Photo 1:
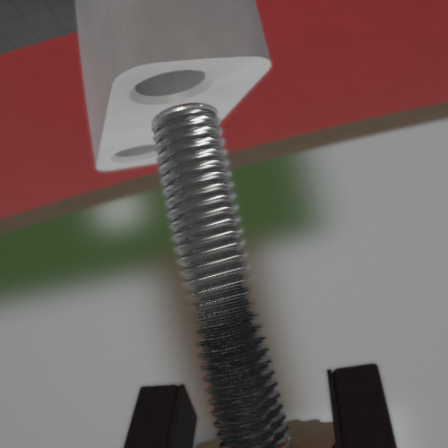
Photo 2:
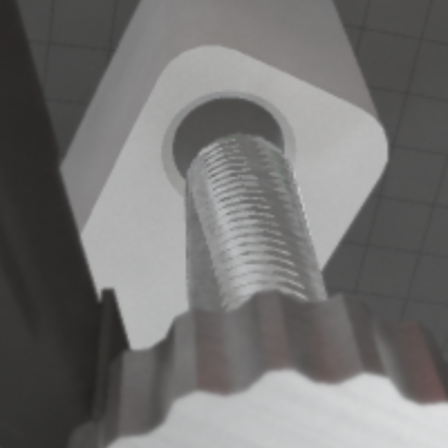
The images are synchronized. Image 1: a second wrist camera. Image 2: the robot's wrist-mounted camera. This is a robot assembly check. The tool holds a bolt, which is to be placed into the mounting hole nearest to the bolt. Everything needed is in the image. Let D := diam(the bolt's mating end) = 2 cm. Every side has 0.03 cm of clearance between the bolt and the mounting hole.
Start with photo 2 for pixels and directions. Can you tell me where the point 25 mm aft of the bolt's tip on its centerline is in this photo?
(248, 239)
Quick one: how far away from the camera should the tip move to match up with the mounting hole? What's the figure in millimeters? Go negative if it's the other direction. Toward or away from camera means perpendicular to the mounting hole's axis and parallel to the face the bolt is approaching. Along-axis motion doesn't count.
-3
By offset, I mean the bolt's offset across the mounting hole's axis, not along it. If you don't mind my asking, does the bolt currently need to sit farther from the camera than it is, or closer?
closer
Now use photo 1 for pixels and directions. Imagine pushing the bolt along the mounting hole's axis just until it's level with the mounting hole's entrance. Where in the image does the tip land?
(179, 89)
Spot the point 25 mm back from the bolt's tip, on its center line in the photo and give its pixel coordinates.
(200, 200)
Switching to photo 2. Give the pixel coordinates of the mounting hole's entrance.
(228, 153)
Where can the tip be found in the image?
(240, 184)
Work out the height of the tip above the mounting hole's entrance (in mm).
9
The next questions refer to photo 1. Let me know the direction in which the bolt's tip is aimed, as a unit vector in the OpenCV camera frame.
[-0.22, -0.97, 0.13]
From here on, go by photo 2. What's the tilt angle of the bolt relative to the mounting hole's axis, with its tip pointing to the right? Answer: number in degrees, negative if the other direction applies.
-1
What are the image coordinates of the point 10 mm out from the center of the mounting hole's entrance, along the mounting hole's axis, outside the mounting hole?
(231, 176)
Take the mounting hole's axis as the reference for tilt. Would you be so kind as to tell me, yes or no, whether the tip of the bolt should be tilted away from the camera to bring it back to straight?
No
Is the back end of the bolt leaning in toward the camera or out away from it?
toward
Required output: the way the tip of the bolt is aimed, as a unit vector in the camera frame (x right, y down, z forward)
[-0.10, -0.59, 0.80]
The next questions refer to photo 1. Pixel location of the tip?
(184, 116)
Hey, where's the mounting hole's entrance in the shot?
(171, 88)
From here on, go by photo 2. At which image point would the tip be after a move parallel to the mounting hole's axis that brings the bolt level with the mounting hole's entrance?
(238, 164)
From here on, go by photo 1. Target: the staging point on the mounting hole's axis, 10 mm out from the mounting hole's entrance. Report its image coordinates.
(177, 120)
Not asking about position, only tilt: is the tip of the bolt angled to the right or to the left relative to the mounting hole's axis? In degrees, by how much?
1° right
